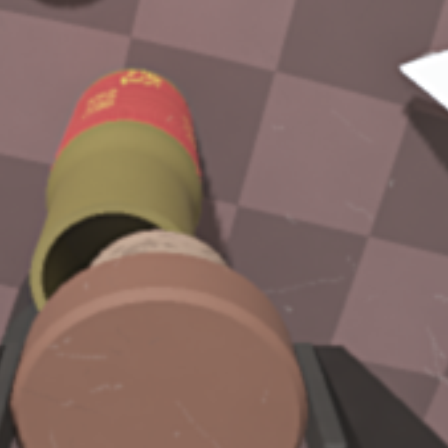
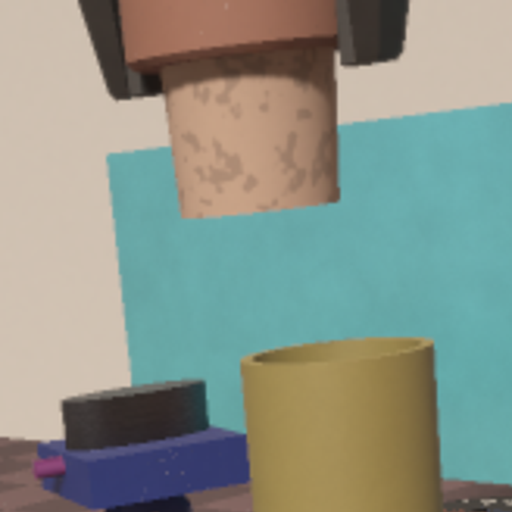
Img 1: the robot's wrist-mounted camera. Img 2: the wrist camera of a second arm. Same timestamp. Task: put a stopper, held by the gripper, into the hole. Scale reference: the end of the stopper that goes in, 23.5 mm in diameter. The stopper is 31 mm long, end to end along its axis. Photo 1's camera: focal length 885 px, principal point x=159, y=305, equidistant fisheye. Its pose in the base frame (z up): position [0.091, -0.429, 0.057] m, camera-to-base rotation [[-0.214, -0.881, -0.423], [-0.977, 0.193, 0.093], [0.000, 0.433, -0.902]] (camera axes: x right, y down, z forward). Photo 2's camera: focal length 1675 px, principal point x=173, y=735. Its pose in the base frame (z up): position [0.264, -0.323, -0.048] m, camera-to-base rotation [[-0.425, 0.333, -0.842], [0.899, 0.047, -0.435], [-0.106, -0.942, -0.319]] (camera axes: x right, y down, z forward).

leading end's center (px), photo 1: x=159, y=304
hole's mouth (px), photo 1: x=114, y=281
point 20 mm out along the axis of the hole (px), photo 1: x=108, y=338
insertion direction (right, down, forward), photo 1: [0.00, -0.43, 0.90]
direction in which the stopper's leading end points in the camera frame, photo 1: [0.00, -0.43, 0.90]
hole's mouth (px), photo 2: x=336, y=350
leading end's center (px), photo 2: x=260, y=209
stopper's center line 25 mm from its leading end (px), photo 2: x=243, y=16
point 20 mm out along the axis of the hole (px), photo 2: x=325, y=204
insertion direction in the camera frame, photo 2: [0.11, 0.94, 0.32]
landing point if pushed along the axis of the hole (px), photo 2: x=272, y=357
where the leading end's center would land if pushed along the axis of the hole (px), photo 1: x=159, y=250
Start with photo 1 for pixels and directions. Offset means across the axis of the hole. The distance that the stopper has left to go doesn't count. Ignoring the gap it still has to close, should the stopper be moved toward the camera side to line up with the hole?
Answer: No
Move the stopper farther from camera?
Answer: Yes
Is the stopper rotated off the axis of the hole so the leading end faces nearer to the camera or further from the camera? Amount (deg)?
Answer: 0 degrees
